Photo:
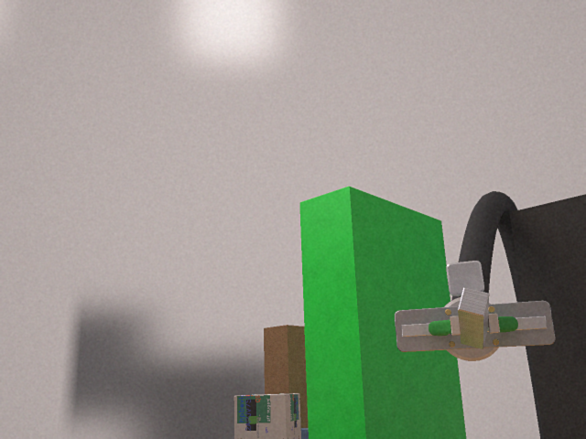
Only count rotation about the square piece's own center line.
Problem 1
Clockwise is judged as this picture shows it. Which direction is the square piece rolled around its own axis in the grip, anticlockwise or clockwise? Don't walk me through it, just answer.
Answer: Clockwise
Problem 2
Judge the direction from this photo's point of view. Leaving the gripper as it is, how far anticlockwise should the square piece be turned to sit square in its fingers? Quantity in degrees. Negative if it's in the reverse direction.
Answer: 19.5
